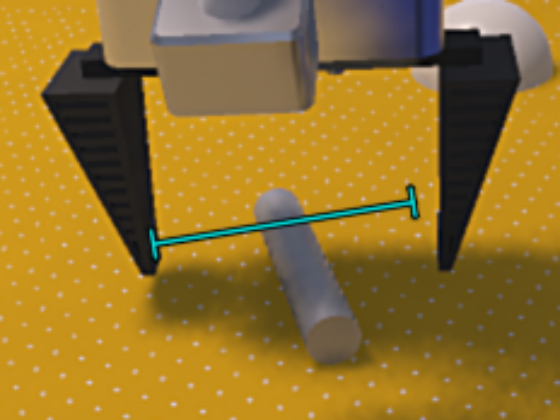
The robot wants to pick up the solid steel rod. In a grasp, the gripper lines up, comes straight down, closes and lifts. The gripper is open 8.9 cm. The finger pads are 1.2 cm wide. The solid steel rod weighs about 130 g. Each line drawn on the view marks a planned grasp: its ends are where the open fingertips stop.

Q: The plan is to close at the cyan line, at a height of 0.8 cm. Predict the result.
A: It's held firmly, and lifts cleanly.
